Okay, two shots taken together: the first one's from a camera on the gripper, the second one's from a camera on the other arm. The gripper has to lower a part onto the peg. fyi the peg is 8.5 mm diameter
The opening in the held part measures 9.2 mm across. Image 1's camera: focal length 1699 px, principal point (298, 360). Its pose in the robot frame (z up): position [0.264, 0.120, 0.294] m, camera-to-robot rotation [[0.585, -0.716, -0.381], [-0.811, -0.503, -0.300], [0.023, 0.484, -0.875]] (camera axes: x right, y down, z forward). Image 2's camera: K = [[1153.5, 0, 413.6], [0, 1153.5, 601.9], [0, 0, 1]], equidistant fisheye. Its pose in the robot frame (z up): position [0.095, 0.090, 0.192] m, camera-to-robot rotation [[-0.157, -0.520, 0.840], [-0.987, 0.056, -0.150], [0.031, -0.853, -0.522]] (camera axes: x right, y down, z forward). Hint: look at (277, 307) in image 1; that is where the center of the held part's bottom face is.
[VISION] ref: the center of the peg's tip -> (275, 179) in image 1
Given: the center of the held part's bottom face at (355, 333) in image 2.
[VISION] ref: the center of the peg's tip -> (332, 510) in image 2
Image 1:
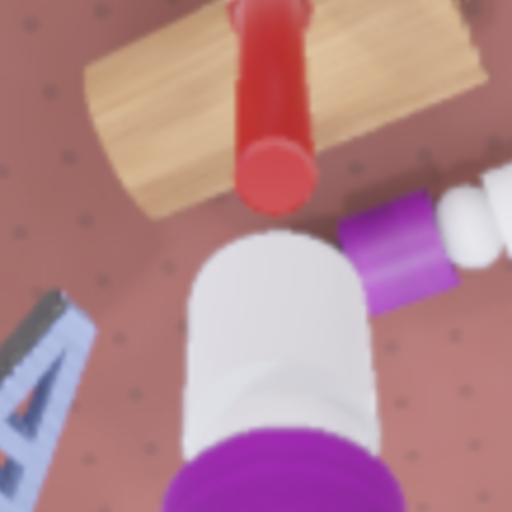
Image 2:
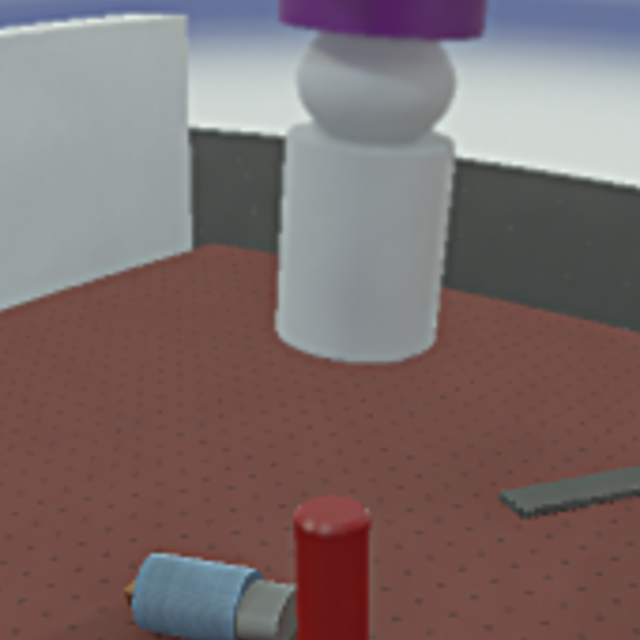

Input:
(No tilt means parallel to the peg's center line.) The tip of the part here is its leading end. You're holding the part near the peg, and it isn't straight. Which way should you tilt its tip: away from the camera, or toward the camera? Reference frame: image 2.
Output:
toward
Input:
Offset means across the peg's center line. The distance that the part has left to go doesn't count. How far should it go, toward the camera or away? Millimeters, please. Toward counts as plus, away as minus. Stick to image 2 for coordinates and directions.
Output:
-2.7 mm
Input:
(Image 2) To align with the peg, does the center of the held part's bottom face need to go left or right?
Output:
left
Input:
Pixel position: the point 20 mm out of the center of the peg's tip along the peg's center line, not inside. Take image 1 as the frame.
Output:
(277, 264)
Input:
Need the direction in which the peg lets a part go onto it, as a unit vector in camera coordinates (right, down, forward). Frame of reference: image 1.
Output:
[-0.02, -0.48, 0.87]
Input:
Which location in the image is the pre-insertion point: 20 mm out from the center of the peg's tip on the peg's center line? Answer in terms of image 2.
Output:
(332, 339)
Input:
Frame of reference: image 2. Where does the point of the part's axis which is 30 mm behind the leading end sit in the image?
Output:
(379, 40)
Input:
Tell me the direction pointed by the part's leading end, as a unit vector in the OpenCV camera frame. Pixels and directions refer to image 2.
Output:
[-0.09, 0.82, 0.57]
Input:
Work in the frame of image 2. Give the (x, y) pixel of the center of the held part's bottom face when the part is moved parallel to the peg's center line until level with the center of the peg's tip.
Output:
(353, 521)
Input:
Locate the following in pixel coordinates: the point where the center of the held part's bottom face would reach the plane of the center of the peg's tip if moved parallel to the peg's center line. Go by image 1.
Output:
(275, 211)
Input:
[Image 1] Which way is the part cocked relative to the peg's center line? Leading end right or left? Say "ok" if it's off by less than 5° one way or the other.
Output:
ok
